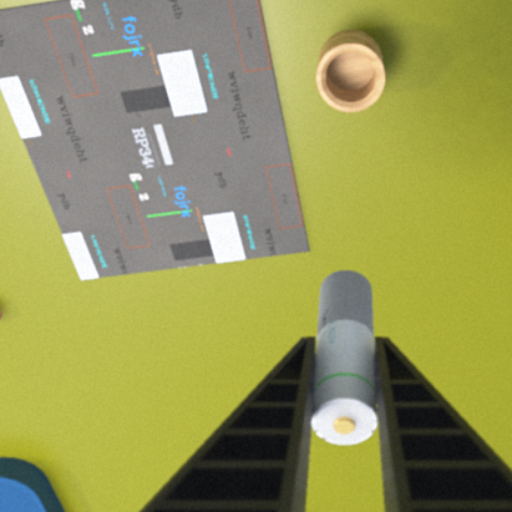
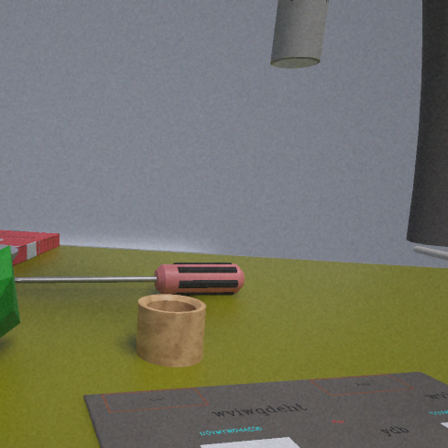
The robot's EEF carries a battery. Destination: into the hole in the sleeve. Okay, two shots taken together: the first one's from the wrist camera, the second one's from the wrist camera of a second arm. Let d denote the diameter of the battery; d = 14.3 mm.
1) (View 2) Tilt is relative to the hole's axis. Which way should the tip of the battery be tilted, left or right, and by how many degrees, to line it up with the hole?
Right, 2 degrees

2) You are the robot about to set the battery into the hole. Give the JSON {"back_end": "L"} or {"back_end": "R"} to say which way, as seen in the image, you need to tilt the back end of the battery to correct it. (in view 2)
{"back_end": "L"}
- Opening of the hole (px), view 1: [350, 78]
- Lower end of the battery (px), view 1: [346, 290]
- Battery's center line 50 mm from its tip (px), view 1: [344, 423]
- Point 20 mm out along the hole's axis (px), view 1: [351, 97]
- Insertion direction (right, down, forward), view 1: [0.00, -0.57, 0.82]
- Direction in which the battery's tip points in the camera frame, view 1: [0.01, -0.60, 0.80]
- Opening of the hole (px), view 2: [171, 303]
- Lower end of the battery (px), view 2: [294, 63]
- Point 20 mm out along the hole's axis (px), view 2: [174, 246]
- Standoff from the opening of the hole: 7.8 cm
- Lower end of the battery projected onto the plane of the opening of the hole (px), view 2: [271, 305]
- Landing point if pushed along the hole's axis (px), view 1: [345, 173]

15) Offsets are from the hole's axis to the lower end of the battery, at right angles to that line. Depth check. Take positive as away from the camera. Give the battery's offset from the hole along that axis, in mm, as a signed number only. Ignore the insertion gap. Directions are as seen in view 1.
+35

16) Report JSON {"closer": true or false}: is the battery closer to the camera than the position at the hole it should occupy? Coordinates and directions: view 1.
{"closer": false}
